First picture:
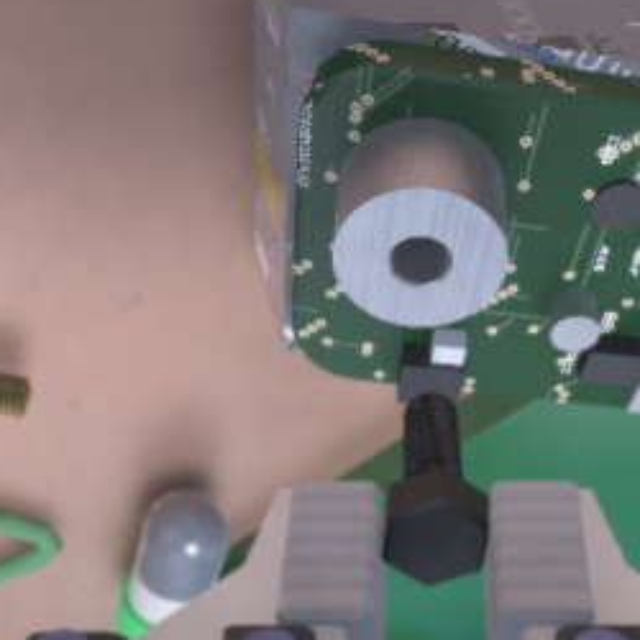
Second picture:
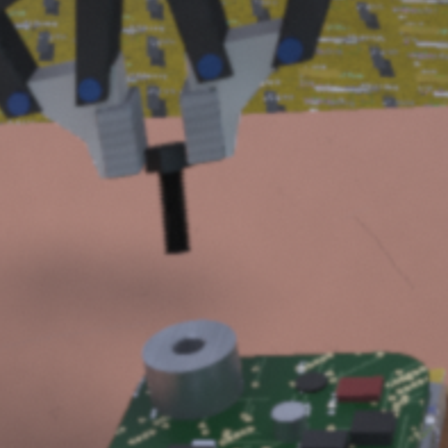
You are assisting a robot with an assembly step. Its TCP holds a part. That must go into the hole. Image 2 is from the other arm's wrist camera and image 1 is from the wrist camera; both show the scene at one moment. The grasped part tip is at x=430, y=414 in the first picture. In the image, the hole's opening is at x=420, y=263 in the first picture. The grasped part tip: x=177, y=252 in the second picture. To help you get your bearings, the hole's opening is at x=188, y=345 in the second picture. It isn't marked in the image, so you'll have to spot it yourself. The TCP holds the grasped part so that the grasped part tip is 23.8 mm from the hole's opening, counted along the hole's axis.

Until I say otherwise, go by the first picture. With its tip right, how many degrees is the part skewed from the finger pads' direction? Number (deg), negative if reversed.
-1
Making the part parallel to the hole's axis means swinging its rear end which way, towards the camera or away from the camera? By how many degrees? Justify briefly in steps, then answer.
If it were straight, the part would be seen about 50° from end-on
It's seen about 31° from end-on
Its rear end leans 50 - 31 = 19° towards the camera, so its tip points away from the camera
So: away, 19 degrees
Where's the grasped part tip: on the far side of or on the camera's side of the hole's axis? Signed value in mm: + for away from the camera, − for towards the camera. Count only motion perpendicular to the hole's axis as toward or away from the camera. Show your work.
The first picture: tip at x=430, y=414, hole at x=420, y=263
The second picture: tip at x=177, y=252, hole at x=188, y=345
Let g be the gap along the axis, d the offset away from the first picture's camera, and s the offset to the right in the first picture
s ≈ 1.3 mm
In the first picture it looks 15.8 mm out along the axis: 0.66 g + 0.75 d - 0.01 s = 15.8
In the second picture it looks 20.1 mm out along the axis: 0.86 g - 0.51 d - 0.1 s = 20.1
Solving: g = 23.7 mm, d = 0.3 mm
So: 0.3
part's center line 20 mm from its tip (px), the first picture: x=435, y=528
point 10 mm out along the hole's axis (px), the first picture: x=419, y=321
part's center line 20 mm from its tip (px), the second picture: x=169, y=157
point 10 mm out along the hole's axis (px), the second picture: x=181, y=307
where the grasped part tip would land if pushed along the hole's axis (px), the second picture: x=194, y=345
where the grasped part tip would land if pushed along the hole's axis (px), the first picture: x=431, y=264
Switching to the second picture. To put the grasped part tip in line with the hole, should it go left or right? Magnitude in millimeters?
left, 1.3 mm
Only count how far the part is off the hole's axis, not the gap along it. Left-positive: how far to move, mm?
1.3 mm
